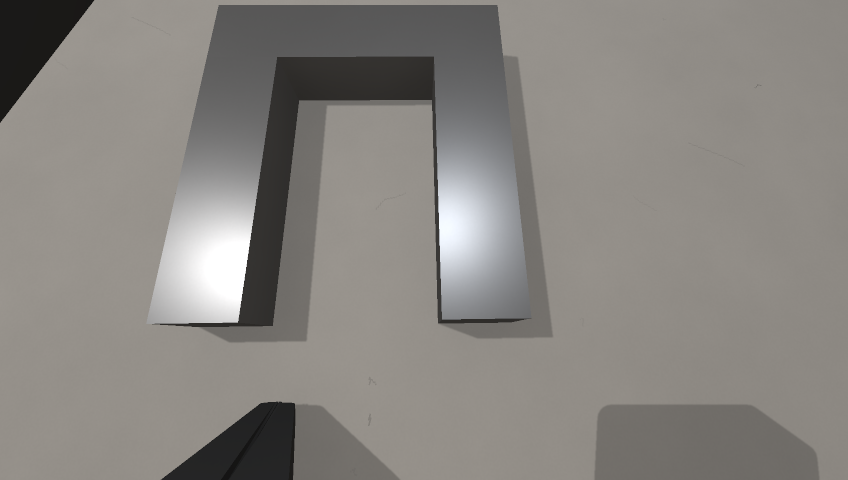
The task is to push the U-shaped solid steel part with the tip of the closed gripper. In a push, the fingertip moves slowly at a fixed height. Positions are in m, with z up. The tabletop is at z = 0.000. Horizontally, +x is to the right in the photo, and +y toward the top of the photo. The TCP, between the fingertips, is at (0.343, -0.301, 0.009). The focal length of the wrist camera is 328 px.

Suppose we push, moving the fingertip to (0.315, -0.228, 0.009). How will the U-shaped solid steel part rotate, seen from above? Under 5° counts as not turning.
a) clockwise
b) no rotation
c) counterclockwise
a

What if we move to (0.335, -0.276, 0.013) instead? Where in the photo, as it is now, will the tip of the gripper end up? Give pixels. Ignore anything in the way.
(261, 328)

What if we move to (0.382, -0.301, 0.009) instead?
(396, 406)
